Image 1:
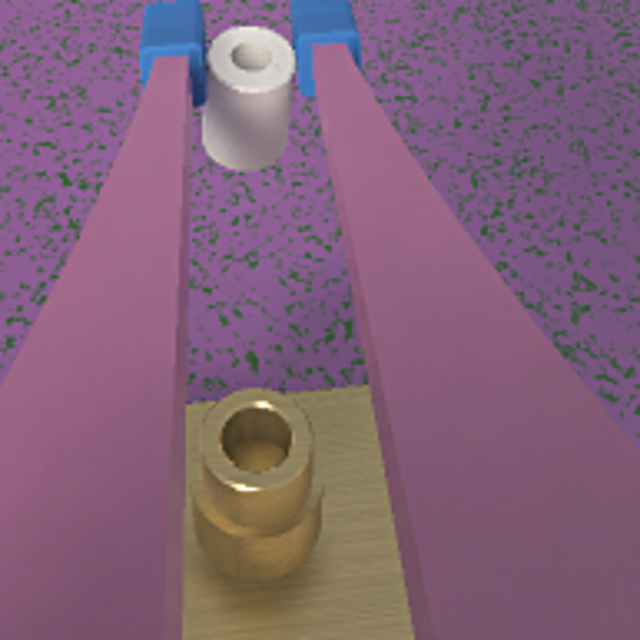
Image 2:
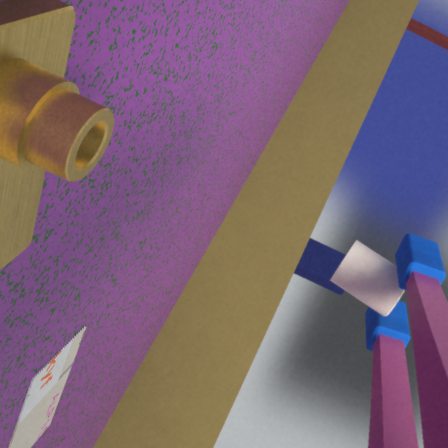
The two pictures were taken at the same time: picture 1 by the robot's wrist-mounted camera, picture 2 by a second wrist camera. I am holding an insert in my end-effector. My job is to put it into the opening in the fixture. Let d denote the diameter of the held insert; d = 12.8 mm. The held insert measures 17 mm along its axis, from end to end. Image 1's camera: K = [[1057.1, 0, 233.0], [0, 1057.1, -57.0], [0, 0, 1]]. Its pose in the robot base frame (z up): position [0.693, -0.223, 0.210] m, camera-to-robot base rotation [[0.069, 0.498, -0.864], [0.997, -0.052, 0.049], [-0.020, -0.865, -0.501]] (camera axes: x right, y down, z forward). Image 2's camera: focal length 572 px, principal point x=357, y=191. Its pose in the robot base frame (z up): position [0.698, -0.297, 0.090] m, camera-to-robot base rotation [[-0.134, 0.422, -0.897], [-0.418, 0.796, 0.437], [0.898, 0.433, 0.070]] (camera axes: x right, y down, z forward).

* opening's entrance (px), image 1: x=256, y=436
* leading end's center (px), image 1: x=244, y=137
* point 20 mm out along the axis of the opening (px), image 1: x=255, y=363
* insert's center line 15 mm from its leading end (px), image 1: x=250, y=67
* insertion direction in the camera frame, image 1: [0.02, 0.87, 0.50]
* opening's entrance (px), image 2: x=92, y=145
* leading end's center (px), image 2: x=343, y=260
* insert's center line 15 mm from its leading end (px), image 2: x=391, y=291
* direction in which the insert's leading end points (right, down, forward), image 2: [-0.84, -0.55, 0.06]
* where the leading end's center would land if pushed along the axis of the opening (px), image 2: x=93, y=142
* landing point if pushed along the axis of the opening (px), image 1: x=250, y=436
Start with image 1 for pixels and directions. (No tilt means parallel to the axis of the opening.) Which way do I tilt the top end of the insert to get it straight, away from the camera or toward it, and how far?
Away from the camera, 9.6 degrees
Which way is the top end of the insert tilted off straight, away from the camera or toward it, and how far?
Toward the camera, 9.6 degrees
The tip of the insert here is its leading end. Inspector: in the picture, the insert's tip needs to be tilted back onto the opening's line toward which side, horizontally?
Right
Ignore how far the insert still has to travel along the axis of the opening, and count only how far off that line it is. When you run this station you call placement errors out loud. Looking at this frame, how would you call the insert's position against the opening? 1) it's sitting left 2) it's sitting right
1
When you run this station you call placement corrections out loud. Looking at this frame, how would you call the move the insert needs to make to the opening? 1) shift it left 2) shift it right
2
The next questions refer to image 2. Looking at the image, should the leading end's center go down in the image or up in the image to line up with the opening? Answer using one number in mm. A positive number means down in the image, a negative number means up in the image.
1.0
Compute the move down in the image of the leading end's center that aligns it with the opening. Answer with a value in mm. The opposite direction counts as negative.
1.0
